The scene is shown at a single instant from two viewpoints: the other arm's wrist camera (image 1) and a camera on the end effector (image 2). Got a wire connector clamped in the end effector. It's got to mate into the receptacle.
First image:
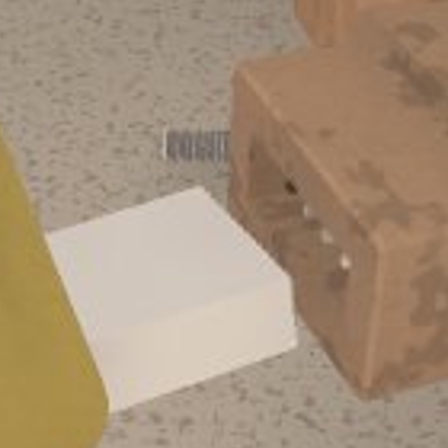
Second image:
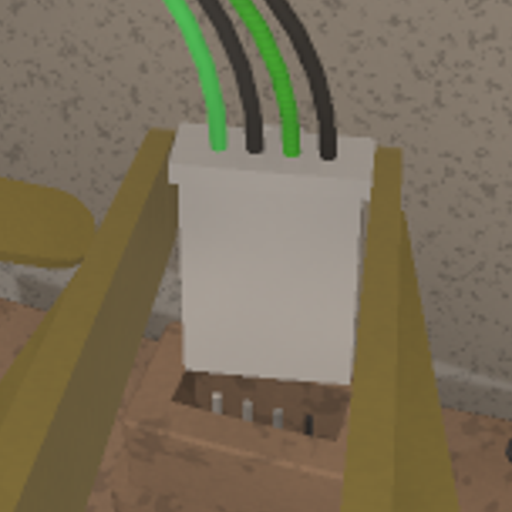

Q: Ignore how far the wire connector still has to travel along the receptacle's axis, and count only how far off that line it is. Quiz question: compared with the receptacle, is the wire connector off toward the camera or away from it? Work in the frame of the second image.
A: Away from it
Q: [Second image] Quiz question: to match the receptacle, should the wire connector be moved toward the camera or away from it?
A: Toward it
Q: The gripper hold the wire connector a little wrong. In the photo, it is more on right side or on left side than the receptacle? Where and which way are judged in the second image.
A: Right side
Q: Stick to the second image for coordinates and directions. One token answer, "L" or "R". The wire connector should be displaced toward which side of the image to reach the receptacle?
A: L
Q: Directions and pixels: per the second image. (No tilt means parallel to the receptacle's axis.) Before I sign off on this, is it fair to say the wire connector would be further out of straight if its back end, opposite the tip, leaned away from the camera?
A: Yes
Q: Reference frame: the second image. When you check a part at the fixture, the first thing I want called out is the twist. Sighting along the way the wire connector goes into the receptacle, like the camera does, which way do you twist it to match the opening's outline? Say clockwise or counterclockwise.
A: clockwise
